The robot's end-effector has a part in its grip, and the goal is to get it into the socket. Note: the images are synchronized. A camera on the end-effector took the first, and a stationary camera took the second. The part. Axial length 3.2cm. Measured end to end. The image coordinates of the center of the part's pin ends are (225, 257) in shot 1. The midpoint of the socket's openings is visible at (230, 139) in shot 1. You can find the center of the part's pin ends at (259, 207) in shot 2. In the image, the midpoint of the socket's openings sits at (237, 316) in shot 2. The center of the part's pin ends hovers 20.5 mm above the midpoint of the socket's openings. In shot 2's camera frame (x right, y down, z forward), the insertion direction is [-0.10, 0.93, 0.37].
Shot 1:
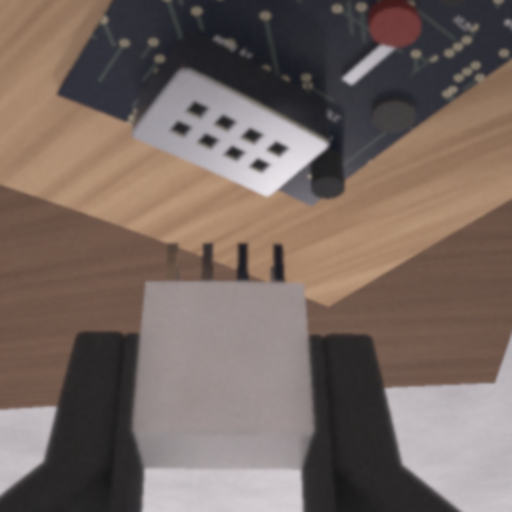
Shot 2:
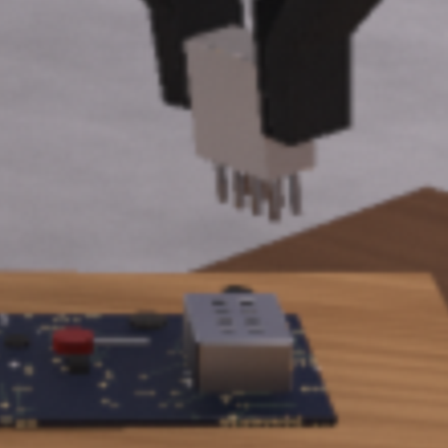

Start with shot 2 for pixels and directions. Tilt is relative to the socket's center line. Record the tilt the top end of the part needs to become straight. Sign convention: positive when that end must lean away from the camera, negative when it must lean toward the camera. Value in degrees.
2.8°

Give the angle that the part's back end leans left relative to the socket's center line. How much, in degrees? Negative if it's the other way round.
+6.4

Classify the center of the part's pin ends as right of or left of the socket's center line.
right

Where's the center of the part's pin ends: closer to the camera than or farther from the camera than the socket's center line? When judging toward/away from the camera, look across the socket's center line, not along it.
farther

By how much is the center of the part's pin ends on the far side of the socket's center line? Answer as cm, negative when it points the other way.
+0.3

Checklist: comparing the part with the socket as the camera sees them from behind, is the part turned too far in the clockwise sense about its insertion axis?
No

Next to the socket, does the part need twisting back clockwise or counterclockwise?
clockwise
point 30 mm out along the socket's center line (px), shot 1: (220, 295)
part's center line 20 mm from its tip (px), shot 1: (223, 371)
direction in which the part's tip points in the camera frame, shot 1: [-0.01, -0.89, 0.45]
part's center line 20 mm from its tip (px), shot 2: (251, 105)
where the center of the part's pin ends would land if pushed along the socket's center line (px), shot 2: (256, 311)
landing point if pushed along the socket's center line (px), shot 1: (231, 158)

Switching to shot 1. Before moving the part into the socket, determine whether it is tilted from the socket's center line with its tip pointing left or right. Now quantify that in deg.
1.7 degrees left
